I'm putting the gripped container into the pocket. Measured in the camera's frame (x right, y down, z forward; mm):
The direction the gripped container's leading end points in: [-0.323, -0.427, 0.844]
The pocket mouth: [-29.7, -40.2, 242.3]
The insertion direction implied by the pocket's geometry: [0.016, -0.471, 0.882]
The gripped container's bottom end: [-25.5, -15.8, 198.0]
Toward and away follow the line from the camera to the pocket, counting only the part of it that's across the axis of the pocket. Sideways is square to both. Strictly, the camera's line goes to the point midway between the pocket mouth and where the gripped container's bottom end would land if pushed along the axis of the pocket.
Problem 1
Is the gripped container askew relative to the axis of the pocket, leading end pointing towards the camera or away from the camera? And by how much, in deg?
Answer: 8.6° away

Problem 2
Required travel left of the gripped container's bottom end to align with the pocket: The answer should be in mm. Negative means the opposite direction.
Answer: 4.9

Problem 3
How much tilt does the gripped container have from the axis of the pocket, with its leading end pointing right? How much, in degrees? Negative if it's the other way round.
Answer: -17.9
